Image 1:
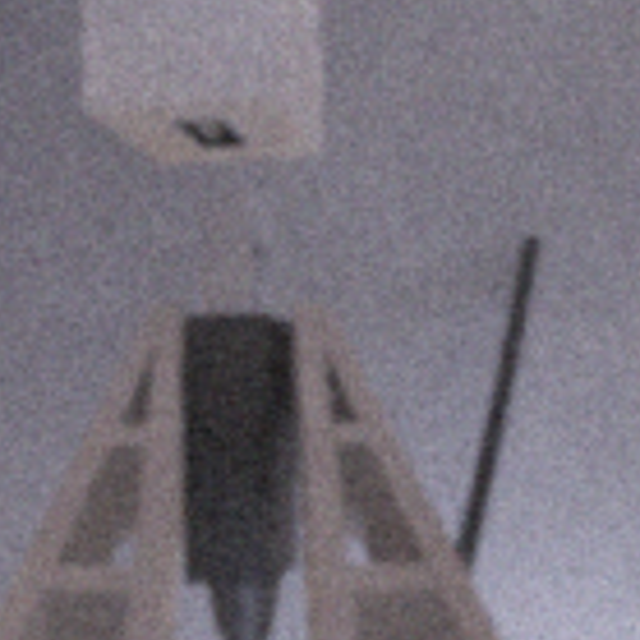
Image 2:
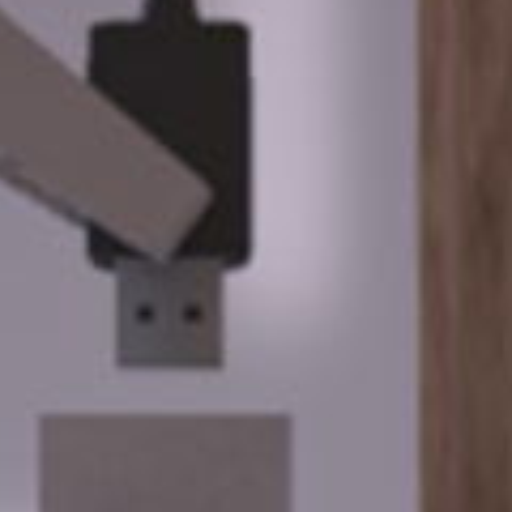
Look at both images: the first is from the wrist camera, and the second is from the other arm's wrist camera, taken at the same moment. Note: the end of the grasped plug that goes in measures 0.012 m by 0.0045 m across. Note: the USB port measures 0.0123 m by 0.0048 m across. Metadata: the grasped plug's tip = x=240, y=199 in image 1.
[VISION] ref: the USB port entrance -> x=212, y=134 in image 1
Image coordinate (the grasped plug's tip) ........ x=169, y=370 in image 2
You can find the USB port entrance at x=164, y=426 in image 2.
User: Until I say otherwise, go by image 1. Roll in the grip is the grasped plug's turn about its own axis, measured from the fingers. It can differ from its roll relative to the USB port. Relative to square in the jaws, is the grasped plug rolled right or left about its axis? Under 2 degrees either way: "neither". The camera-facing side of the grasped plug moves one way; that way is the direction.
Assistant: left

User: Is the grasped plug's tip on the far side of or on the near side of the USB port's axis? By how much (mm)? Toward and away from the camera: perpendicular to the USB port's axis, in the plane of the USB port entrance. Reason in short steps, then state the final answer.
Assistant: Image 1: tip at x=240, y=199, USB port at x=212, y=134
Image 2: tip at x=169, y=370, USB port at x=164, y=426
Let g be the gap along the axis, d the offset away from image 1's camera, and s the offset to the right in image 1
s ≈ 2.7 mm
In image 1 it looks 6.5 mm out along the axis: 0.98 g + 0.22 d = 6.5
In image 2 it looks 0.5 mm across the axis (right is positive): 0.97 d + 0.23 s = 0.5
Solving: g = 6.7 mm, d = -0.1 mm
So: 0.1 mm to the near side

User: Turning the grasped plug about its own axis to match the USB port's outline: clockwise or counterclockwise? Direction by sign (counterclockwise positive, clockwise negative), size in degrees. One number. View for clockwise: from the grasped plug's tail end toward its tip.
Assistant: +1
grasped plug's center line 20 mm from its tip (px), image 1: x=242, y=400
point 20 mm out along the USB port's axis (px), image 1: x=214, y=333
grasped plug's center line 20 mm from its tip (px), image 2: x=169, y=190
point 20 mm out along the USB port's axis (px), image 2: x=164, y=243
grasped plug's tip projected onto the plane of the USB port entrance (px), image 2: x=169, y=429
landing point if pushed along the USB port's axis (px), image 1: x=239, y=133

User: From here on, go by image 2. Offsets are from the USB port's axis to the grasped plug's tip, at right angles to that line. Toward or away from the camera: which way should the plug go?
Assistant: Toward the camera
